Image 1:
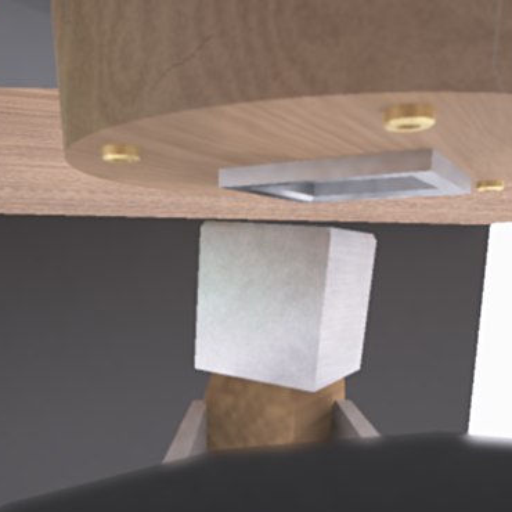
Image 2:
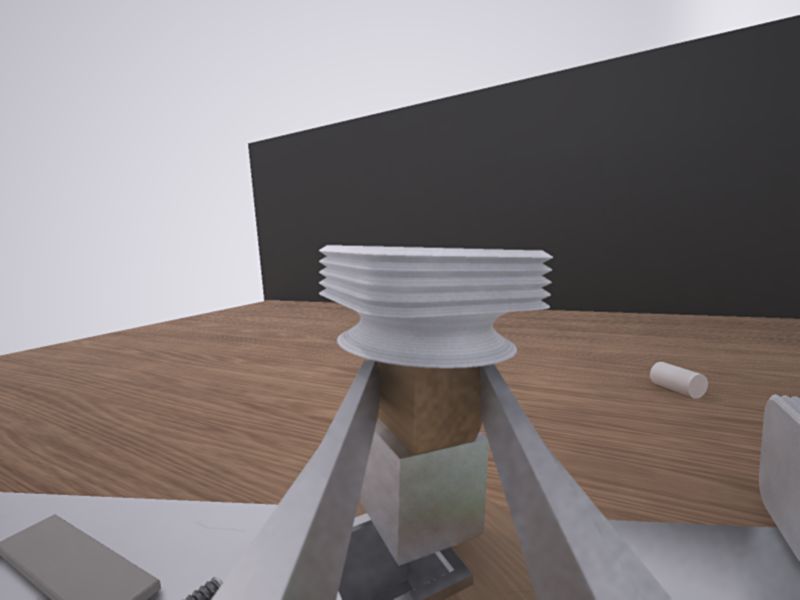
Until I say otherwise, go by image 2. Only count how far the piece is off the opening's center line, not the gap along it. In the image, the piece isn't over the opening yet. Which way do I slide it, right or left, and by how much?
Left, 12.6 mm

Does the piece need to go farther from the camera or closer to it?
Closer to the camera, by 4.9 mm.

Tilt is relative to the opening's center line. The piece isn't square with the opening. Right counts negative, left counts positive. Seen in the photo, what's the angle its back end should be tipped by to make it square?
4°

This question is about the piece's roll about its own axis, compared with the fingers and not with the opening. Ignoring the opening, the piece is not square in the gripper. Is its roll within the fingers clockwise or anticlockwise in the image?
Anticlockwise

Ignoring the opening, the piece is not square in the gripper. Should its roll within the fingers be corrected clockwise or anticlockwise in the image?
Clockwise

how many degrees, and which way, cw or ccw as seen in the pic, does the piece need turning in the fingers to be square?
29° cw
